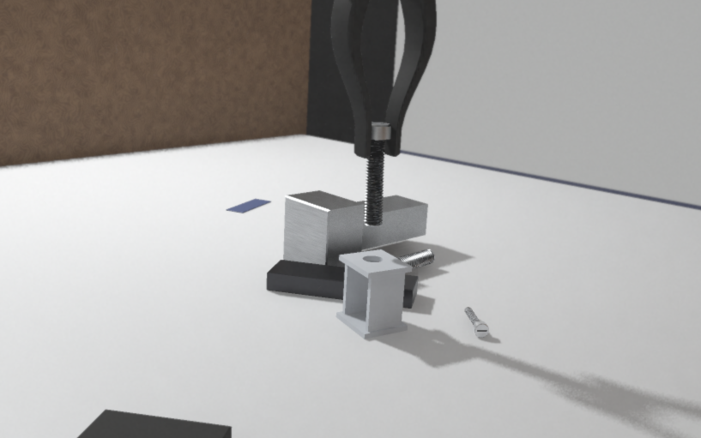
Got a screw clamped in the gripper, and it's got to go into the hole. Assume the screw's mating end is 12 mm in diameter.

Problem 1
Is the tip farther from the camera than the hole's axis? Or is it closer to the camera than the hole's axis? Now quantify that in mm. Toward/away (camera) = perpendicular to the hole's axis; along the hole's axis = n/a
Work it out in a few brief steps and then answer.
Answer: Tip at (373, 224), hole at (372, 259)
Gap along the axis ≈ 19.0 mm
Pushed straight in, it lands at (371, 253)
Its miss has a component of 5.8 px farther from the camera
Scale that way ≈ 0.5 px/mm
Offset = 5.8 / 0.5 = 11.6 mm
Answer: 11.6 mm farther

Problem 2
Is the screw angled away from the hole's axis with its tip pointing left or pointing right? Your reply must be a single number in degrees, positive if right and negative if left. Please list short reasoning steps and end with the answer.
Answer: Tip at (373, 224)
50 mm back along its center line: (375, 146)
If it were straight, that would be at (378, 147)
The difference has a component of 2.2 px left
At about 1.61 px/mm, that's 2.2 / 1.61 = 1.4 mm
Its top leans asin(1.4 / 50) = 2° that way, so its tip points right
Answer: 2

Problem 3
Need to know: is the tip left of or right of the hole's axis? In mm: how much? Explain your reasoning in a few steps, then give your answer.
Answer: Tip at (373, 224), hole at (372, 259)
Gap along the axis ≈ 19.0 mm
Pushed straight in, it lands at (371, 253)
Its miss has a component of 1.9 px left
Scale that way ≈ 1.58 px/mm
Offset = 1.9 / 1.58 = 1.2 mm
Answer: 1.2 mm left

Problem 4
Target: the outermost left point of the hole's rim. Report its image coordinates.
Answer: (362, 258)

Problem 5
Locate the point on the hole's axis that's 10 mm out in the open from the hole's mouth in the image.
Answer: (373, 243)

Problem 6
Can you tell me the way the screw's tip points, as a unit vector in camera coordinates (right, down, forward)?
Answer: [-0.03, 0.98, 0.18]
